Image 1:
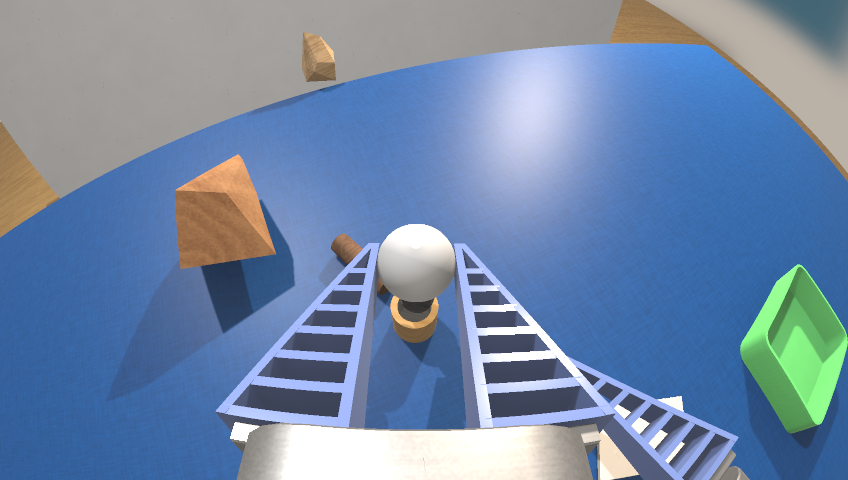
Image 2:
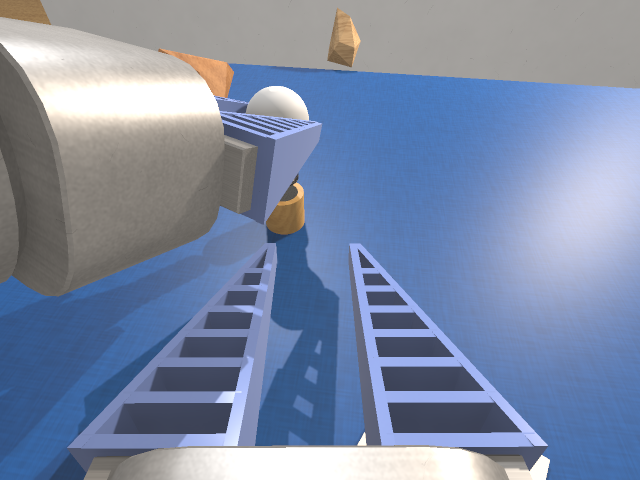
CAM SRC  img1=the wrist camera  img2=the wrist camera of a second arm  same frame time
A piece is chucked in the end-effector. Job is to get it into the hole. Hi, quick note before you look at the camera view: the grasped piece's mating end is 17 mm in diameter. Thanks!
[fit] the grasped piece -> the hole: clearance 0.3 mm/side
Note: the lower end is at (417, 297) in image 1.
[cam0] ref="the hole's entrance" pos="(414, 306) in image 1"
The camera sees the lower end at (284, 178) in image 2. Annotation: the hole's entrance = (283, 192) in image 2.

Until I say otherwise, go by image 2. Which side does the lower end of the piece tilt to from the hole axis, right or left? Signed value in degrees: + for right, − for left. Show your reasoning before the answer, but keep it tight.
Lower end at (284, 178)
50 mm back along its center line: (274, 93)
If it were straight, that would be at (278, 90)
The difference has a component of 3.8 px left
At about 2.15 px/mm, that's 3.8 / 2.15 = 1.8 mm
Its tail end leans asin(1.8 / 50) = 2° that way, so its lower end points right
Answer: 2
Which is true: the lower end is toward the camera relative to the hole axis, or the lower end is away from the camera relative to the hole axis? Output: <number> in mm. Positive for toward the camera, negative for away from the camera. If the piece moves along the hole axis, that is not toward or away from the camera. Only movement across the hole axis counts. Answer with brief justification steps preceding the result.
Image 2: lower end at (284, 178), hole at (283, 192)
Image 1: lower end at (417, 297), hole at (414, 306)
Let g be the gap along the axis, d the offset away from image 2's camera, and s the offset to the right in image 2
s ≈ 1.2 mm
In image 2 it looks 7.5 mm out along the axis: 0.79 g + 0.61 d = 7.5
In image 1 it looks 1.4 mm across the axis (right is positive): -0.59 d + 0.81 s = 1.4
Solving: g = 10.1 mm, d = -0.7 mm
Answer: 0.7
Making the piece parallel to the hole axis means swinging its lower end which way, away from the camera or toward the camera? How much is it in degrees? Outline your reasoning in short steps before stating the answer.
If it were straight, the piece would be seen about 54° from end-on
It's seen about 52° from end-on
Its tail end leans 54 - 52 = 2° toward the camera, so its lower end points away from the camera
Answer: Toward, 2°
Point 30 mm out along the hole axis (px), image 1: (413, 278)
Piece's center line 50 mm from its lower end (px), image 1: (416, 245)
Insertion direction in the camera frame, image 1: [-0.01, 0.56, 0.83]
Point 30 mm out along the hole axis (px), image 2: (279, 146)
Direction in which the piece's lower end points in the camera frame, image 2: [0.02, 0.67, 0.74]
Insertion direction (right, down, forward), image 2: [-0.01, 0.70, 0.71]
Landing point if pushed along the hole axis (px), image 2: (285, 192)
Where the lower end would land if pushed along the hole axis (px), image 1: (417, 305)
